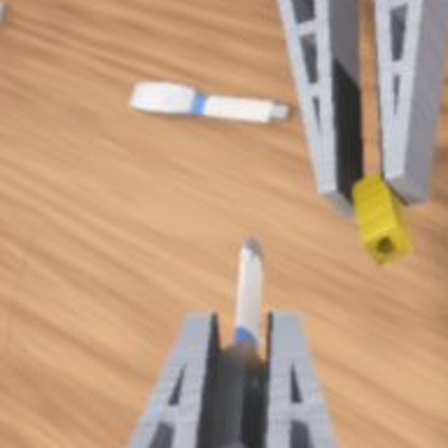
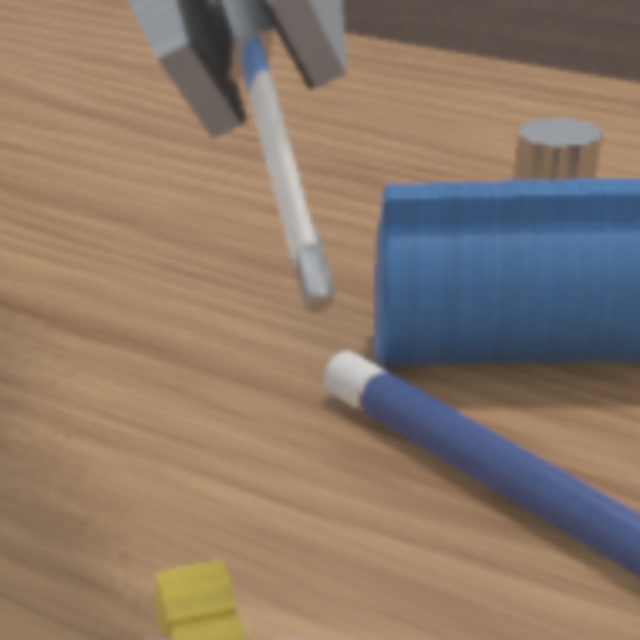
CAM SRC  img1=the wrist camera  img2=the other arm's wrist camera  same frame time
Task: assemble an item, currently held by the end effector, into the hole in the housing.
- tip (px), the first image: (253, 244)
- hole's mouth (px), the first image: (387, 246)
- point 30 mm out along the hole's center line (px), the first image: (405, 334)
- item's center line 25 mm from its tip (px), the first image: (248, 320)
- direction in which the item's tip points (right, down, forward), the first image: [0.09, -0.65, 0.76]
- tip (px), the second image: (318, 304)
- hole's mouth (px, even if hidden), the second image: (187, 580)
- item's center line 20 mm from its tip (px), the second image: (279, 160)
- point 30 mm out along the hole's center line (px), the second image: (135, 384)
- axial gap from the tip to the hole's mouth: 17.8 mm
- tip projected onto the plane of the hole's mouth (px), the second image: (361, 434)
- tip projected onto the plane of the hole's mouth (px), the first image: (251, 196)
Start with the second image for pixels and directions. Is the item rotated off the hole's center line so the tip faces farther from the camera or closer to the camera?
farther
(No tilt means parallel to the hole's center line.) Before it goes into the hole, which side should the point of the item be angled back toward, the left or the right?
It should be angled back toward the right.
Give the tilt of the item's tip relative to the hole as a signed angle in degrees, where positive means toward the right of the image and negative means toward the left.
-2°
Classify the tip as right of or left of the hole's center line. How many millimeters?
24.3 mm right
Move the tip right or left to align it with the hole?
left
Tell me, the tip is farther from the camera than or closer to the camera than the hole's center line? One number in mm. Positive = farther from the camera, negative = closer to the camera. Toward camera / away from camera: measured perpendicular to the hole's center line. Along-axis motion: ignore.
-22.3
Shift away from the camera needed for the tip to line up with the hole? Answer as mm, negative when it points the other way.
22.3
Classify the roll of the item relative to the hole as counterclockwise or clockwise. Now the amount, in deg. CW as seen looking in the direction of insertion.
Unclear from this view: probably between 20 degrees clockwise and 14 degrees counterclockwise. A closer look or another angle would help.
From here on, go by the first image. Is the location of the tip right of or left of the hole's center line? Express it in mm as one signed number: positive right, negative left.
-27.6
